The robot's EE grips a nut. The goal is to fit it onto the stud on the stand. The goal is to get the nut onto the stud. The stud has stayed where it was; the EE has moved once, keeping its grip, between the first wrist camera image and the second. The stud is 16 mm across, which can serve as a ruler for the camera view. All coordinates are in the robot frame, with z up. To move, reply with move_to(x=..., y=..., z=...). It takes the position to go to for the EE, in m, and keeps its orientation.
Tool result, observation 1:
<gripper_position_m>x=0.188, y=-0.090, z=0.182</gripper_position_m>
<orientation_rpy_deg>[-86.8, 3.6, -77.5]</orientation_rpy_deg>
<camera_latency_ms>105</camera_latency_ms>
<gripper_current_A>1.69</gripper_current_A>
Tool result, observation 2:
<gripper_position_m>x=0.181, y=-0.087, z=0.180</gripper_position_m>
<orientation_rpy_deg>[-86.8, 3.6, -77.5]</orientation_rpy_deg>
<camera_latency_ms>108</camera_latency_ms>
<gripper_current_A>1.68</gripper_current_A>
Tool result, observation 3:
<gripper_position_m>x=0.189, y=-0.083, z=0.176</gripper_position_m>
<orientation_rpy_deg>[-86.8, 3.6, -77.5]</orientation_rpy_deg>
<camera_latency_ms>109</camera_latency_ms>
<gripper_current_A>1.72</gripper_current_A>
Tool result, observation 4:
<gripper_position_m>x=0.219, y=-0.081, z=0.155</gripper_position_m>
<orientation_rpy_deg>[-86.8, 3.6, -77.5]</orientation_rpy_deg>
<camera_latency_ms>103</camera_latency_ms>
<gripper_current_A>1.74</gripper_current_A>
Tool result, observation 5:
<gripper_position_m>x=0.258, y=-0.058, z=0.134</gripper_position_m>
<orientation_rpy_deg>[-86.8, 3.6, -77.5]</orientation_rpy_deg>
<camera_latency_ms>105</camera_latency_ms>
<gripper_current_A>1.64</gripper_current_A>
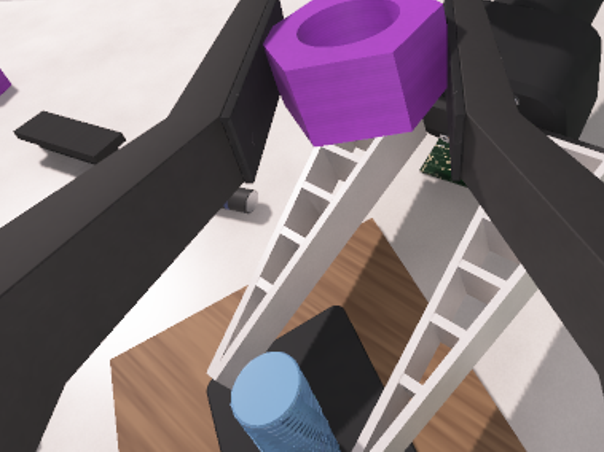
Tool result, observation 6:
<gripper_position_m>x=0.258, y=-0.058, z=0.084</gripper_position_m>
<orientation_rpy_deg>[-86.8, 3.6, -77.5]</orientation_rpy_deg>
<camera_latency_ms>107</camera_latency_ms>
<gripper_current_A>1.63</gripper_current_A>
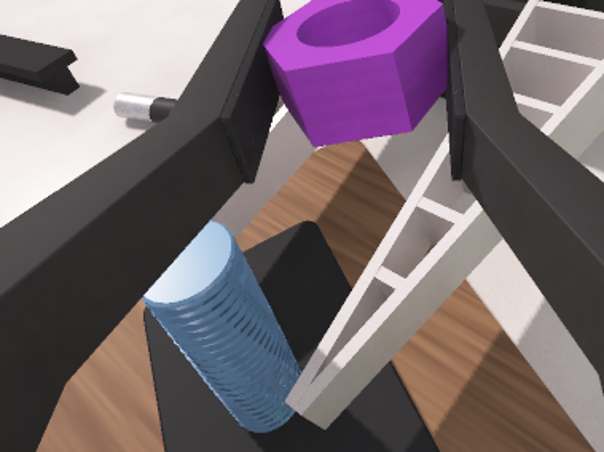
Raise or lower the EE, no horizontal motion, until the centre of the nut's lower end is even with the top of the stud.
move_to(x=0.258, y=-0.058, z=0.067)
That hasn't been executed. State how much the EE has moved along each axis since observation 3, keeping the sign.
x=0.069, y=0.025, z=-0.092
